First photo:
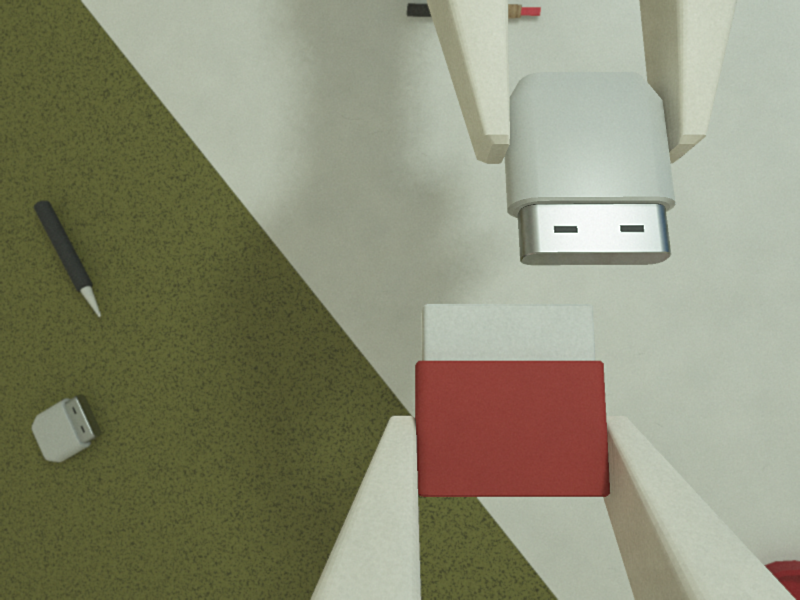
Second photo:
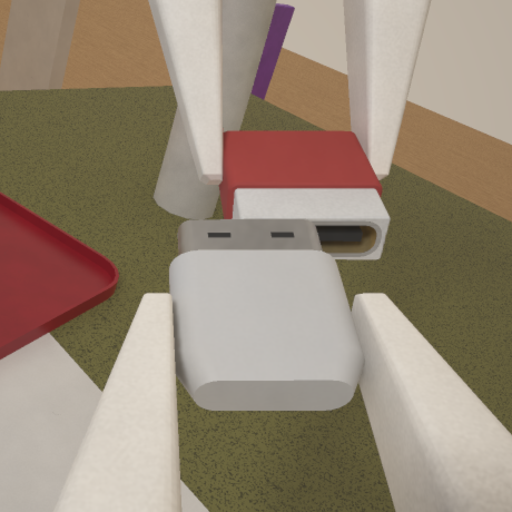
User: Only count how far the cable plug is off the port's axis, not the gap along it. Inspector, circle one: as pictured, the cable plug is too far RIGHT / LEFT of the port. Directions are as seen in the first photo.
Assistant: Right

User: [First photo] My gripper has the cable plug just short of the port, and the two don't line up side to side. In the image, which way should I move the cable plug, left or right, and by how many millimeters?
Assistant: Left, 18.5 mm

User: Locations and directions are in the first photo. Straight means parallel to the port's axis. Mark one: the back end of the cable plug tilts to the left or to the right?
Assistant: left

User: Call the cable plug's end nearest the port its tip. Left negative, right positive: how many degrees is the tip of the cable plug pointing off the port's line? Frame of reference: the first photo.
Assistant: 2°

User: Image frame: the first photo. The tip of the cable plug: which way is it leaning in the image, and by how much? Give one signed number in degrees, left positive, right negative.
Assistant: -2°

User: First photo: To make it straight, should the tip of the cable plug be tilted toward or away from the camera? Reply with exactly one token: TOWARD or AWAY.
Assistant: AWAY

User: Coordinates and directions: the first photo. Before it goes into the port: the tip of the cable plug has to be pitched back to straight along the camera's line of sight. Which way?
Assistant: Away from the lens

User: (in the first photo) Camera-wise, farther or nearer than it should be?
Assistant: Nearer

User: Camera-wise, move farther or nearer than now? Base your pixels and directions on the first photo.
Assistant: Farther

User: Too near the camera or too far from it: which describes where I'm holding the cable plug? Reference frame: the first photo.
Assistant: Too near the camera.
